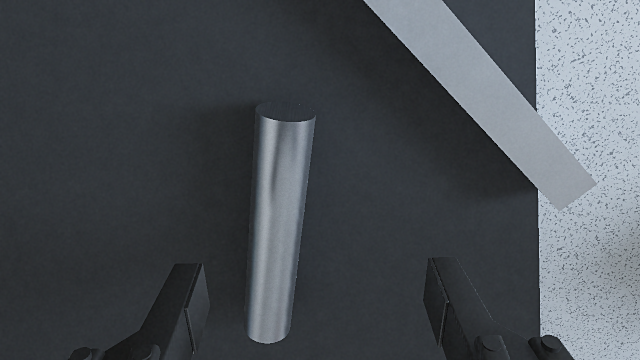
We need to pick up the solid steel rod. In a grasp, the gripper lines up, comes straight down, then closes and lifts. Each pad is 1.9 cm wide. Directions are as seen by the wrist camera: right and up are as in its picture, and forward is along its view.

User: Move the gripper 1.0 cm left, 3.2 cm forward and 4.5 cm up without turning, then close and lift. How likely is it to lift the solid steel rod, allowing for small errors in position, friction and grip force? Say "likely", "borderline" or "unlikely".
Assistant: likely
